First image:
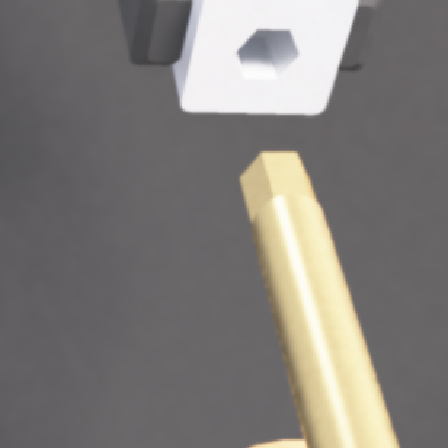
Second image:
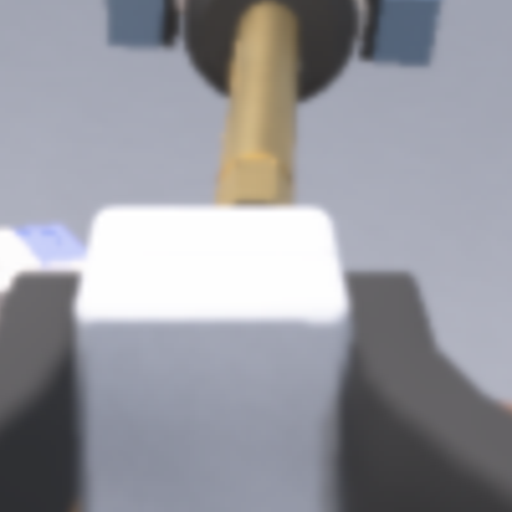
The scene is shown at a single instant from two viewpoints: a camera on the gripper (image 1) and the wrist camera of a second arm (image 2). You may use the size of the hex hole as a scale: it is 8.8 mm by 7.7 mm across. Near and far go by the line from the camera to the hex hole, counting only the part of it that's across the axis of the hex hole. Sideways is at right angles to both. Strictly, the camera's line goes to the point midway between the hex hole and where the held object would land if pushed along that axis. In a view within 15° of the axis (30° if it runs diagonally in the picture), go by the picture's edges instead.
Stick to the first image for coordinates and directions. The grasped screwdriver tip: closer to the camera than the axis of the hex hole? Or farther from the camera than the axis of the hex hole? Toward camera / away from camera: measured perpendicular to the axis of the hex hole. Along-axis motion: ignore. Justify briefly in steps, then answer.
The first image: tip at [273, 175], hex hole at [267, 53]
The second image: tip at [252, 227], hex hole at [212, 314]
Let g be the gap along the axis, d the offset away from the first image's camera, and s the offset to the right in the first image
s ≈ -3.6 mm
In the first image it looks 13.8 mm out along the axis: 0.6 g + 0.8 d + 0.01 s = 13.8
In the second image it looks 8.7 mm out along the axis: 0.35 g - 0.84 d + 0.42 s = 8.7
Solving: g = 25.2 mm, d = -1.6 mm
So: Closer
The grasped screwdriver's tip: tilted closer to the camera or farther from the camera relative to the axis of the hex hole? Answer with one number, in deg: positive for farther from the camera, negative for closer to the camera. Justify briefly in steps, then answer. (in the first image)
Tip at [273, 175]
30 mm back along its center line: [319, 335]
If it were straight, that would be at [326, 356]
The difference has a component of 21.7 px closer to the camera
At about 6.29 px/mm, that's 21.7 / 6.29 = 3.4 mm
Its back end leans asin(3.4 / 30) = 7° that way, so its tip points farther from the camera
So: 7
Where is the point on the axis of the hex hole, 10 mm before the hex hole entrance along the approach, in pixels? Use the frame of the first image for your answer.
[281, 99]
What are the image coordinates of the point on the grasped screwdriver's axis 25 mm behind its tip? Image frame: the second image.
[259, 139]
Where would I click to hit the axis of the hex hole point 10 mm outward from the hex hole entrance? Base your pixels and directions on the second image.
[212, 276]
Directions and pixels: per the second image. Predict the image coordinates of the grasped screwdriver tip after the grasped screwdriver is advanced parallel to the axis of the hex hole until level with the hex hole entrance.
[258, 315]
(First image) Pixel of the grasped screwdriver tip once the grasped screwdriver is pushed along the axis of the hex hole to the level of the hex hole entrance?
[237, 53]
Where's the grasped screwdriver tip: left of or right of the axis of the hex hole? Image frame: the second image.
Right
